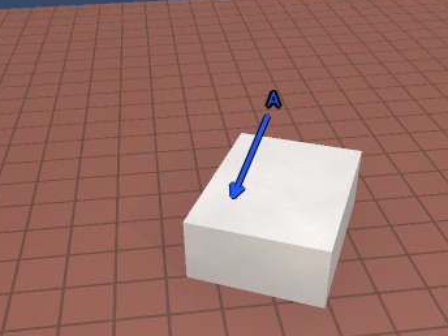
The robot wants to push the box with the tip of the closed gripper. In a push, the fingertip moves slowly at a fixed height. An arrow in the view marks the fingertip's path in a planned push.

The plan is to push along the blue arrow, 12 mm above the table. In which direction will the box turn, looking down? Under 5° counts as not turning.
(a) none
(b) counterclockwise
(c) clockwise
b

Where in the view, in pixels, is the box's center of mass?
(278, 211)

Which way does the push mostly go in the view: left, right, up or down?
down

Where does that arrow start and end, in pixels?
From (267, 116) to (233, 195)
